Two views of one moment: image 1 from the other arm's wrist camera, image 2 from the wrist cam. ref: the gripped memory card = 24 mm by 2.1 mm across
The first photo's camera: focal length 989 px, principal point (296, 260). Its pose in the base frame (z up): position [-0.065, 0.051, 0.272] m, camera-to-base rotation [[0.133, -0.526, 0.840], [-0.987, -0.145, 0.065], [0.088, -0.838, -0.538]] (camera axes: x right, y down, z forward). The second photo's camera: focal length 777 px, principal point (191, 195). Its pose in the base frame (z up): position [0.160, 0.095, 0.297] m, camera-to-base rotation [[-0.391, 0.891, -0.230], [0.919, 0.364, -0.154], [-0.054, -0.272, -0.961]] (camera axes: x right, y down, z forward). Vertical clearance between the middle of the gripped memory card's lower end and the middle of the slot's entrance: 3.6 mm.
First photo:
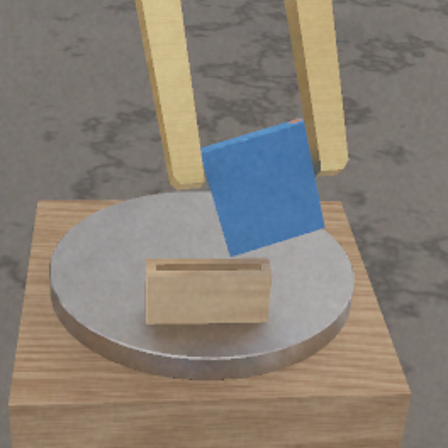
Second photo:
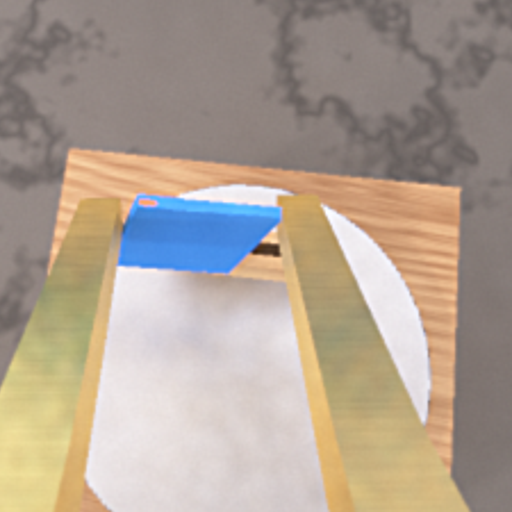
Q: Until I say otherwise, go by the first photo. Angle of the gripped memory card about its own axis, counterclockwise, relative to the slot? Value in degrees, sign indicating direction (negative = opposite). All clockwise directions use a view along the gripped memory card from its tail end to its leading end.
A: +7
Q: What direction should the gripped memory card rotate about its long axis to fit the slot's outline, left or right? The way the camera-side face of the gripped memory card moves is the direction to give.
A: Left
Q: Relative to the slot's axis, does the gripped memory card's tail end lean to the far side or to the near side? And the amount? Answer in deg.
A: Near side, 11 degrees
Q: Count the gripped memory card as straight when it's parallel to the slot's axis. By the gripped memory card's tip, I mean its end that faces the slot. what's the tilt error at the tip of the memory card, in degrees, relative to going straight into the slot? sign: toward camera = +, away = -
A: -11°
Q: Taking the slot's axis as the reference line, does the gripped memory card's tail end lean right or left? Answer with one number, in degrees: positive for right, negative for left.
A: -15
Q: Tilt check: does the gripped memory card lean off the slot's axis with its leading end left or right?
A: Right
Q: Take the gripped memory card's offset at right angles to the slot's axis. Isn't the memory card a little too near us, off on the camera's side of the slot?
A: No
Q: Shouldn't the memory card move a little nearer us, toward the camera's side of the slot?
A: Yes
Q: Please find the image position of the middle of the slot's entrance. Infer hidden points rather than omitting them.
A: (208, 267)
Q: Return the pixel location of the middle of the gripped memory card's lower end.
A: (277, 240)
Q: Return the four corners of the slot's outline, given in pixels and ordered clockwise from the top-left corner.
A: (156, 264), (259, 263), (261, 269), (156, 270)
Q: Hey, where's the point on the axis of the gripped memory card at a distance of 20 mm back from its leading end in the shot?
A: (261, 177)
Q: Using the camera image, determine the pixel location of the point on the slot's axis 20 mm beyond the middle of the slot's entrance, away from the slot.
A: (212, 193)
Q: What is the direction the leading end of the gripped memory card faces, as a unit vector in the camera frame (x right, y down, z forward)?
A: [0.16, 0.71, 0.68]
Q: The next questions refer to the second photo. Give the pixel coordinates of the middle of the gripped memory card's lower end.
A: (169, 265)
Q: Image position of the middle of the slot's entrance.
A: (257, 248)
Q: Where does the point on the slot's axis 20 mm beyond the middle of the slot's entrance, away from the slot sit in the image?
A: (260, 224)
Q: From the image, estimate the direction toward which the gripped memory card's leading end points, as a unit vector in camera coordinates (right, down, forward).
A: [-0.24, 0.37, 0.90]
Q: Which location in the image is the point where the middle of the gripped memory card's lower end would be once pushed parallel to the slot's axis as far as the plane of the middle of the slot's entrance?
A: (170, 268)
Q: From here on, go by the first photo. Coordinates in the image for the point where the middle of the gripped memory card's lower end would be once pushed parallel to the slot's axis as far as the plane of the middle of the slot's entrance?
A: (275, 252)
